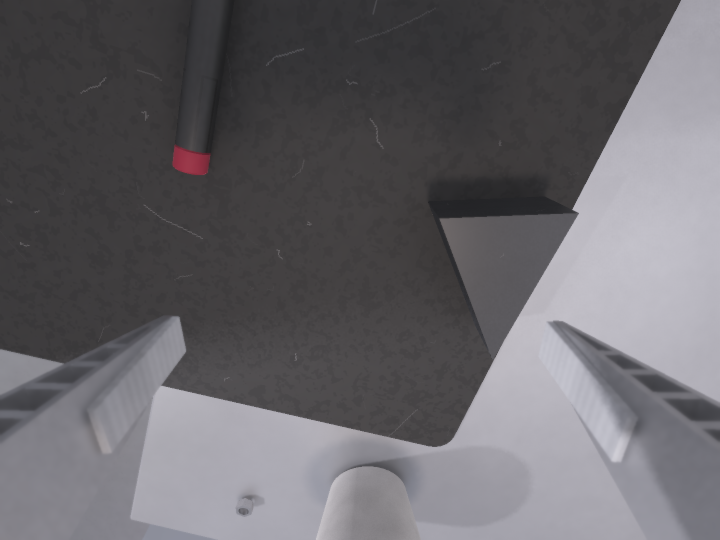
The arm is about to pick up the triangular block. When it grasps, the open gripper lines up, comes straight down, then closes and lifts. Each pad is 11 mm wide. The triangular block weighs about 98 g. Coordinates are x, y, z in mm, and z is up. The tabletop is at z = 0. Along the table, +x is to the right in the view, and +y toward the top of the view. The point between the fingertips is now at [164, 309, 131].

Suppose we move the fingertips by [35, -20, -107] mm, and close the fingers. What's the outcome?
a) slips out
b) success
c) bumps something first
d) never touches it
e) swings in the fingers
c

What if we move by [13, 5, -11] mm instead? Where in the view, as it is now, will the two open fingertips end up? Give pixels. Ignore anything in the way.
[239, 298] and [573, 303]

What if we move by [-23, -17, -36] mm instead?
[174, 320] and [432, 323]

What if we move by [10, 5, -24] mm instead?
[242, 281] and [541, 285]

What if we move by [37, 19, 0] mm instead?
[315, 269] and [704, 273]

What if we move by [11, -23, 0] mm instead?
[234, 399] and [564, 404]

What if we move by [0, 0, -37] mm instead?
[228, 278] and [497, 281]
